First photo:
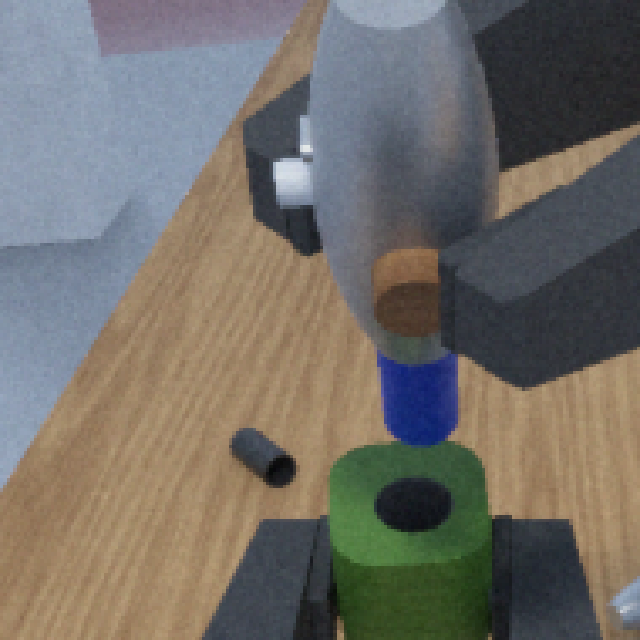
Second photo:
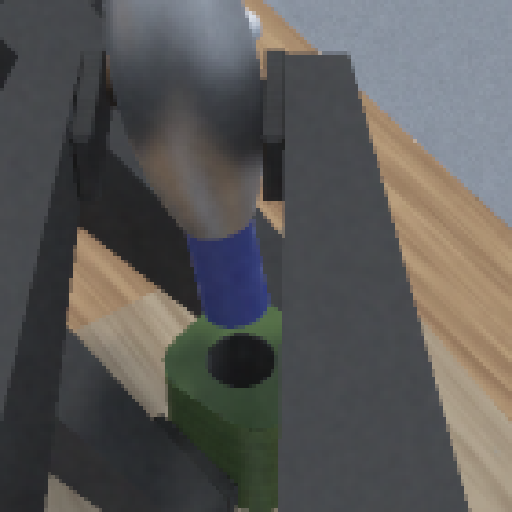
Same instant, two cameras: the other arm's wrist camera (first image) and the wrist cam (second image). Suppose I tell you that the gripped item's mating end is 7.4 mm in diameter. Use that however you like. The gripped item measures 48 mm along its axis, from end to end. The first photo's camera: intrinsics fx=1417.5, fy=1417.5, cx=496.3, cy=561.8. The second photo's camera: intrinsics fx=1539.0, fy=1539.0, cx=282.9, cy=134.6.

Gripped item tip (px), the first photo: [422, 417]
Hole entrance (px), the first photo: [414, 504]
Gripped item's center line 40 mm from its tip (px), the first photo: [397, 83]
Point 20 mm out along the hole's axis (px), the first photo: [404, 350]
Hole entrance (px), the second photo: [241, 360]
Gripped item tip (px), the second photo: [236, 307]
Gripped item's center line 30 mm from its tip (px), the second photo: [187, 79]
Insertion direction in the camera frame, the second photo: [0.01, 0.74, 0.67]
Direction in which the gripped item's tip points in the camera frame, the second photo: [0.15, 0.82, 0.55]
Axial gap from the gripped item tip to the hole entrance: 11 mm
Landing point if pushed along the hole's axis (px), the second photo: [239, 370]
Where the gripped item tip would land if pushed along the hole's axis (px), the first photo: [426, 497]
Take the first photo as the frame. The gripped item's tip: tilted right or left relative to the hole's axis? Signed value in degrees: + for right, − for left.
1
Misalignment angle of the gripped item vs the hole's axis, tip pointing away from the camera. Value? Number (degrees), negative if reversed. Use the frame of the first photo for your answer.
11
